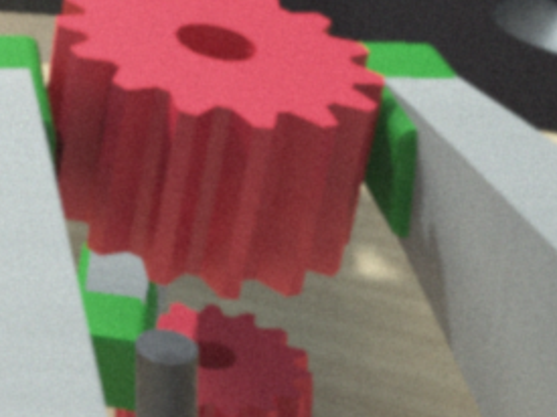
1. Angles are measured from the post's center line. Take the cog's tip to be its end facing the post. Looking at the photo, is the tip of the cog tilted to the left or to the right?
To the left.
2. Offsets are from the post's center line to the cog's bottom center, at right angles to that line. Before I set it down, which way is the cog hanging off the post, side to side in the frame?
Right
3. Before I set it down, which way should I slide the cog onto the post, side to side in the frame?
Left
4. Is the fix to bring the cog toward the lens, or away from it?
Away from the lens, 1.6 mm.
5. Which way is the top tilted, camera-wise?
Toward the camera.
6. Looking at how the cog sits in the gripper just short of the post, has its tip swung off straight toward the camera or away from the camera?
Its tip has swung 5° away from the camera.
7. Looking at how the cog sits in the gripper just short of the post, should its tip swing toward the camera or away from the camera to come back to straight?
Its tip should swing 5° toward the camera.
